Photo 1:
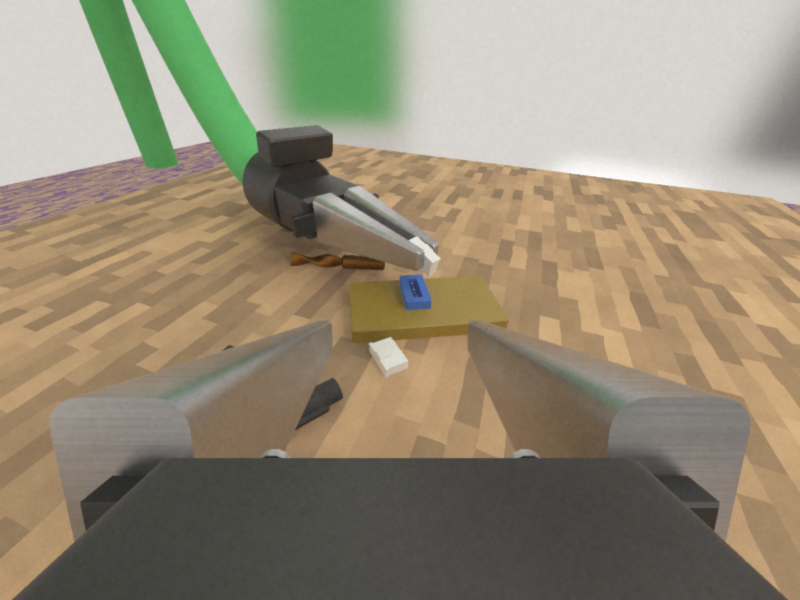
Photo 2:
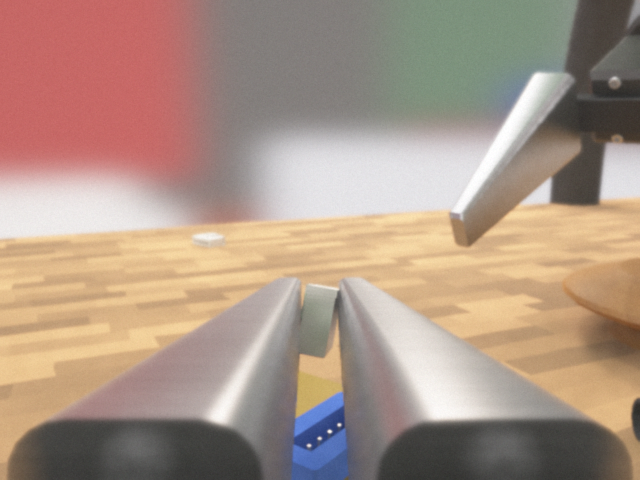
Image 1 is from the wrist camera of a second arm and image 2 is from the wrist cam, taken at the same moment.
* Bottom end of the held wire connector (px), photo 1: (421, 264)
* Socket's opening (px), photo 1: (414, 287)
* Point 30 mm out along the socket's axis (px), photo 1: (417, 252)
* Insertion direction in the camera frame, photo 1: [-0.04, 0.80, 0.60]
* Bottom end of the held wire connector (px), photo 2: (315, 350)
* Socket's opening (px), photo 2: (329, 425)
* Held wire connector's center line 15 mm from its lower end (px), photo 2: (326, 290)
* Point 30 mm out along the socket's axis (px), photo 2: (330, 311)
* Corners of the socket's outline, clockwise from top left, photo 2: (287, 441), (345, 404), (368, 411), (311, 451)
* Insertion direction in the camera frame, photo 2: [0.00, 0.98, 0.18]
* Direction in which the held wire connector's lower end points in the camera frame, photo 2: [-0.18, 0.98, -0.07]
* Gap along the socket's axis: 19.3 mm
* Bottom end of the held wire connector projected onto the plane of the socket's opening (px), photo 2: (315, 423)
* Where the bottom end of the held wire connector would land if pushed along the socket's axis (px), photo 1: (419, 286)
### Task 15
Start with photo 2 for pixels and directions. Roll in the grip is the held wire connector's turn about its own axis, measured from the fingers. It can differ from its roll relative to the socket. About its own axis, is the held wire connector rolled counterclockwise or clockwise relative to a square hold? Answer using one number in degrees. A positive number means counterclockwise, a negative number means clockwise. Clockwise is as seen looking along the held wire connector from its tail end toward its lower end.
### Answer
-5.7
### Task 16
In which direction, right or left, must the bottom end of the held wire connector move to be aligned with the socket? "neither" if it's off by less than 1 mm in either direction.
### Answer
Right
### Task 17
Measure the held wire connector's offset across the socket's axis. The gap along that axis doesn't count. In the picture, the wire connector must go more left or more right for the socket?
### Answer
More right
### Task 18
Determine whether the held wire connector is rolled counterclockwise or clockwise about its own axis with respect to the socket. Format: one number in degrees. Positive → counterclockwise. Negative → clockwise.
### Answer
29.9
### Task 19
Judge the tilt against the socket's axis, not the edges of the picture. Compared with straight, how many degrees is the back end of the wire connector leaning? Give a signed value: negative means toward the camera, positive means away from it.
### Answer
+14.5°
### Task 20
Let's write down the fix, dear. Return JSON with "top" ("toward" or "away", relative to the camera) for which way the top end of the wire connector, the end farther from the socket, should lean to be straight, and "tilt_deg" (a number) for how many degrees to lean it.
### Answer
{"top": "toward", "tilt_deg": 14.5}
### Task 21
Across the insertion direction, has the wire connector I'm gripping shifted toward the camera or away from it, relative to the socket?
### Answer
It has shifted away from the camera.
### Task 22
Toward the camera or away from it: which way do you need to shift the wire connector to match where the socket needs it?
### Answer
Toward
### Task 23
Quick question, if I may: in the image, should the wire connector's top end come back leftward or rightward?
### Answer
It should come back 10.2° leftward.
